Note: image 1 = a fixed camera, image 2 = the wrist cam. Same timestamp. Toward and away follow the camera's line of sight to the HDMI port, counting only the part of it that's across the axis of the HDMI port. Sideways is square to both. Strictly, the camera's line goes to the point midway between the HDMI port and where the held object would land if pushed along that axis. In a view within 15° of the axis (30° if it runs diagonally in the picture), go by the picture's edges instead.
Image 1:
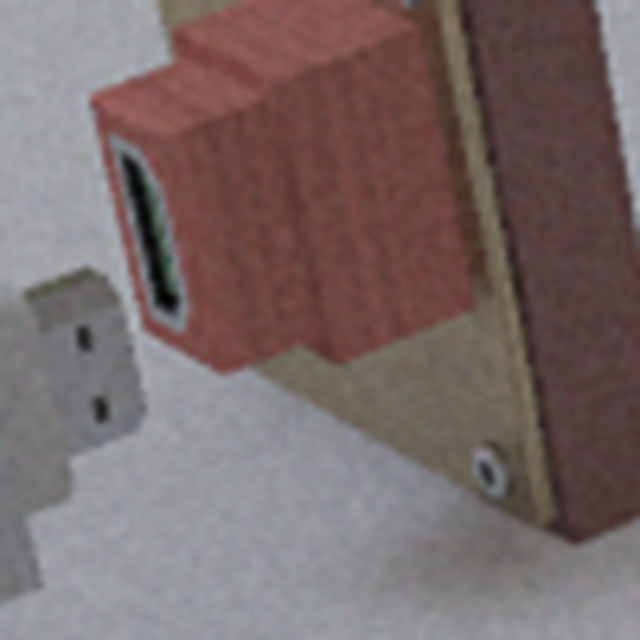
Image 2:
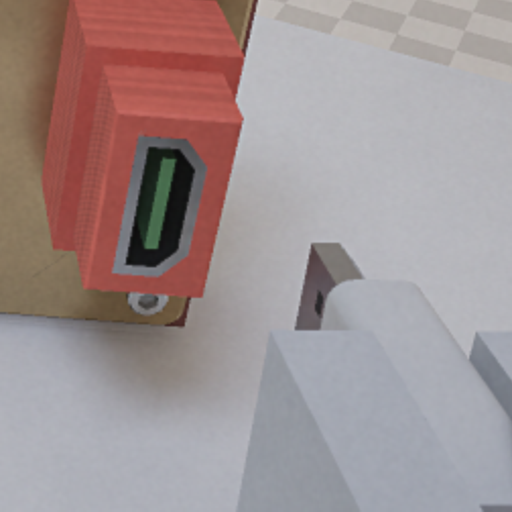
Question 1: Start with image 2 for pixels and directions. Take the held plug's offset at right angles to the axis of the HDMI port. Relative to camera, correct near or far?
Near

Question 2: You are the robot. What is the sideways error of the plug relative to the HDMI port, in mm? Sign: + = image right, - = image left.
+11.3 mm

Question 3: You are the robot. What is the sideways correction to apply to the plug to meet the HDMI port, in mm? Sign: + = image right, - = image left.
-11.3 mm

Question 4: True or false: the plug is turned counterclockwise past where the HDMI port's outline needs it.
True

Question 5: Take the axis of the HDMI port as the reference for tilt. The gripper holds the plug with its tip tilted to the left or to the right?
The tip is tilted to the left.

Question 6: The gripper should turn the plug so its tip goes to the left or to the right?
So the tip goes to the right.
